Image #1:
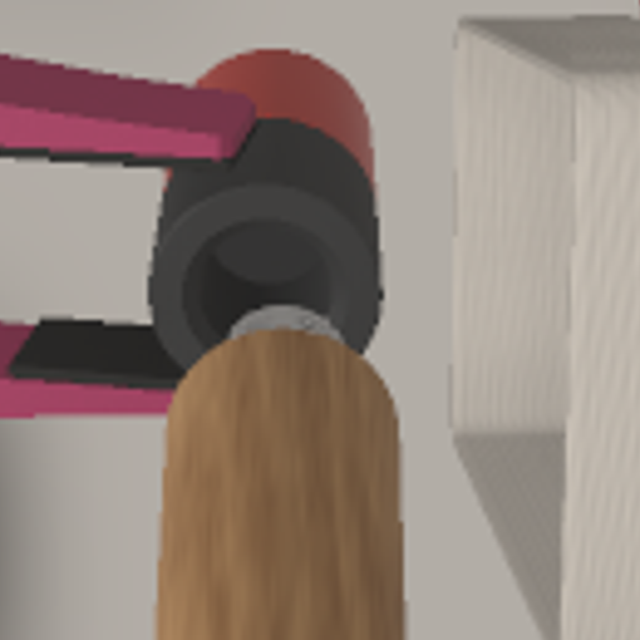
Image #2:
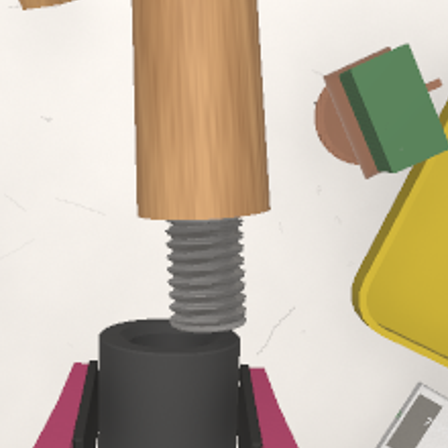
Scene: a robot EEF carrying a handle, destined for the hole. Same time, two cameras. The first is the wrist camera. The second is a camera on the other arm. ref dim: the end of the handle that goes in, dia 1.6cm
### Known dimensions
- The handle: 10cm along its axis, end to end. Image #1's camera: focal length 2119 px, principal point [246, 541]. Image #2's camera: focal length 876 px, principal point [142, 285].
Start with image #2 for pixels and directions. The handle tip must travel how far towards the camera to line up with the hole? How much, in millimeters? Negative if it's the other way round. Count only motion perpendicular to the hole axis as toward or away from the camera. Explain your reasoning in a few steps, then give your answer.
Image #2: tip at [208, 323], hole at [169, 334]
Image #1: tip at [283, 362], hole at [265, 297]
Let g be the gap along the axis, d the offset away from image #2's camera, and s the offset to the right in image #2
s ≈ 7.8 mm
In image #2 it looks 2.4 mm out along the axis: 0.97 g + 0.25 d - 0.01 s = 2.4
In image #1 it looks 2.6 mm across the axis (right is positive): 1.0 d + 0.02 s = 2.6
Solving: g = 1.9 mm, d = 2.4 mm
Final answer: 2.4

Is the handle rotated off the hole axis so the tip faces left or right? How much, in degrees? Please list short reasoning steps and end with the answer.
Tip at [208, 323]
50 mm back along its center line: [197, 70]
If it were straight, that would be at [216, 70]
The difference has a component of 19.0 px left
At about 5.22 px/mm, that's 19.0 / 5.22 = 3.6 mm
Its rear end leans asin(3.6 / 50) = 4° that way, so its tip points right
Final answer: 4 degrees right

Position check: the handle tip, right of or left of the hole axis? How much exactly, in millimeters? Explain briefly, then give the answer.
Tip at [208, 323], hole at [169, 334]
Gap along the axis ≈ 1.9 mm
Pushed straight in, it lands at [208, 332]
Its miss has a component of 38.6 px right
Scale that way ≈ 4.95 px/mm
Offset = 38.6 / 4.95 = 7.8 mm
Final answer: 7.8 mm right
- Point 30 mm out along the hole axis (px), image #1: [260, 410]
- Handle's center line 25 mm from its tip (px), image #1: [282, 446]
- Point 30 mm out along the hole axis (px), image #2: [172, 185]
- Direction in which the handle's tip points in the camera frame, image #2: [0.06, 0.98, 0.19]
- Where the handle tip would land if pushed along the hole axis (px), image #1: [283, 356]
